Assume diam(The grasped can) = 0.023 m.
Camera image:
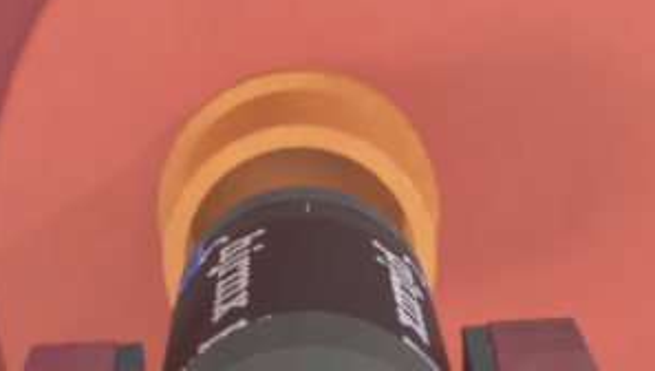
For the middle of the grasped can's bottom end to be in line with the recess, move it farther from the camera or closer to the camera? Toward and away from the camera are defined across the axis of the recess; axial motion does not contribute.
Farther
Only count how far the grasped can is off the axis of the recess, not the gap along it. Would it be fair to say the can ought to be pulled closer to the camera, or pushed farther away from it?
pushed
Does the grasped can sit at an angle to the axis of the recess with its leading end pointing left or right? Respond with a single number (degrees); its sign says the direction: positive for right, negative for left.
0
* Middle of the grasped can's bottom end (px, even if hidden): [302, 303]
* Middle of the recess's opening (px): [300, 261]
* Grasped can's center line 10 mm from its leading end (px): [304, 345]
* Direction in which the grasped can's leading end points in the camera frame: [0.02, -0.06, 1.00]
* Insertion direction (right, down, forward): [0.02, -0.06, 1.00]
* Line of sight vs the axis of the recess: 19 degrees
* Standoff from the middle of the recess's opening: 27.0 mm
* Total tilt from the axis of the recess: 0 degrees
